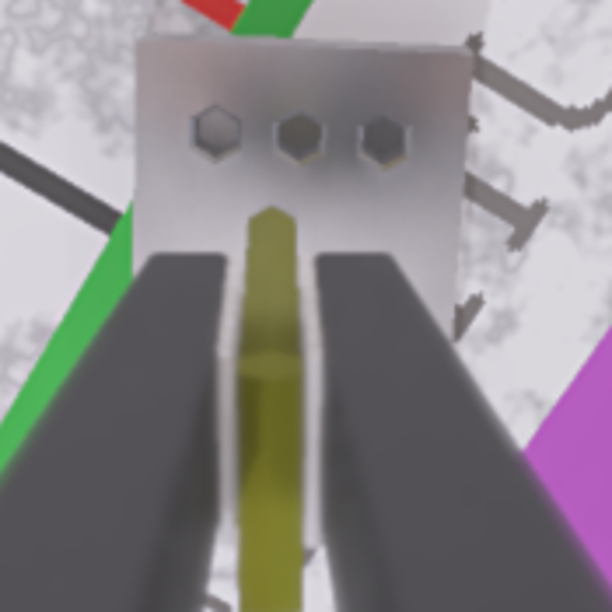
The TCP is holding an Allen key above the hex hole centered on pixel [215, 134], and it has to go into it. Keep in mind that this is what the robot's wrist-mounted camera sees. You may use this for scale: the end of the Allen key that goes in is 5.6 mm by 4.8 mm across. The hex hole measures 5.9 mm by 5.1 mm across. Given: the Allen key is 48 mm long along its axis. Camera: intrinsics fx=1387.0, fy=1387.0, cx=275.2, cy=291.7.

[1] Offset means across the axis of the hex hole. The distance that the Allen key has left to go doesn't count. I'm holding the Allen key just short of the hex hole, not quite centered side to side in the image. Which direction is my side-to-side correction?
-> Leftward.

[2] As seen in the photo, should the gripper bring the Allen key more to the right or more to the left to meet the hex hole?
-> It should bring it more to the left.

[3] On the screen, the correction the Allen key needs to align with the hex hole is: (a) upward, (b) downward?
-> (a) upward

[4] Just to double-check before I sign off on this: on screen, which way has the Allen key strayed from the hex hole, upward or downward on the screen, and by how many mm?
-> Downward, 5.1 mm

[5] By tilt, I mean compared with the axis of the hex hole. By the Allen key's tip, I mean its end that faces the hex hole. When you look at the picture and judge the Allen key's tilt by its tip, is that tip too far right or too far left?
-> The tip is too far left.

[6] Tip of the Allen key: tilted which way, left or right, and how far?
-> 2.2° to the left

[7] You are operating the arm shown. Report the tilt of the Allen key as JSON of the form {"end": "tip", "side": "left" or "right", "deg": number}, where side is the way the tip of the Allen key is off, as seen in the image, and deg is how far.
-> {"end": "tip", "side": "left", "deg": 2.2}

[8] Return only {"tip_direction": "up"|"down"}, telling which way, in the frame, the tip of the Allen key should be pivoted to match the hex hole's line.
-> {"tip_direction": "down"}
